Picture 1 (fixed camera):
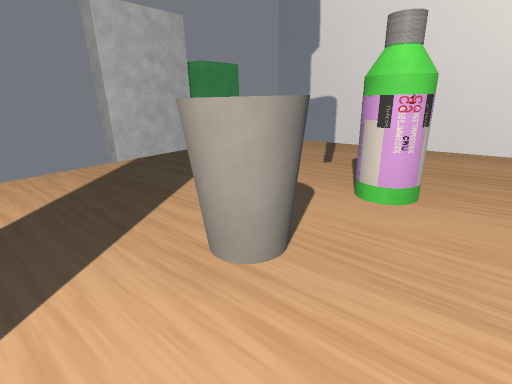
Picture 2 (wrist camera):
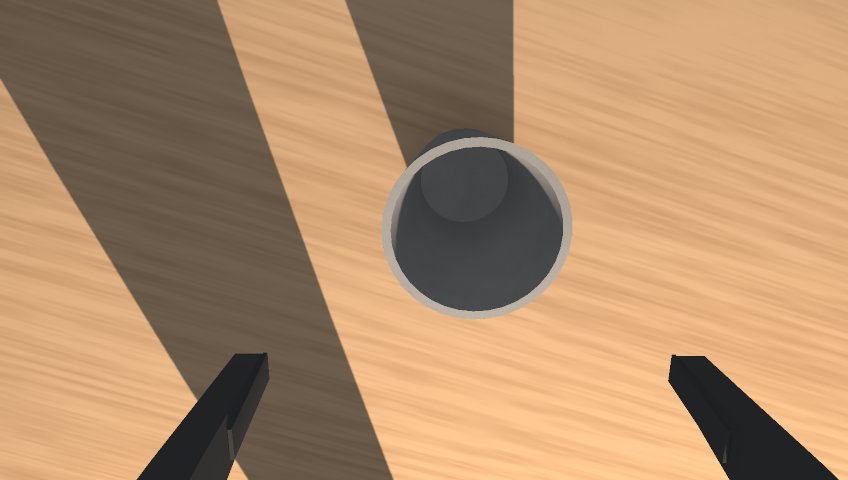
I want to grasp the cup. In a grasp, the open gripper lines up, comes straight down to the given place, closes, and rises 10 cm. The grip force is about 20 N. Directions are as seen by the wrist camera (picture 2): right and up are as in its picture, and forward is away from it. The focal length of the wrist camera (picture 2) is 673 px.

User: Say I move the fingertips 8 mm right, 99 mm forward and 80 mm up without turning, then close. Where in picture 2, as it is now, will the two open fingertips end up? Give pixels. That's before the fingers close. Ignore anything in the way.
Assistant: [346, 115] and [598, 116]

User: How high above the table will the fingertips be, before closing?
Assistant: 66 mm

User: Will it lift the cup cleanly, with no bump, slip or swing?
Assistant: No

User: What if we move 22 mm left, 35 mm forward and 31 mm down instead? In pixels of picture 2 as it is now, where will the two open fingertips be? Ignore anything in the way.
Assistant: [222, 447] and [553, 449]

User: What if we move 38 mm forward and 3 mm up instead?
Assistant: [297, 333] and [624, 335]

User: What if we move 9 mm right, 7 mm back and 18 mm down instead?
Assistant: [299, 445] and [717, 448]

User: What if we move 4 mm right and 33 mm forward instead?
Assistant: [309, 344] and [642, 345]
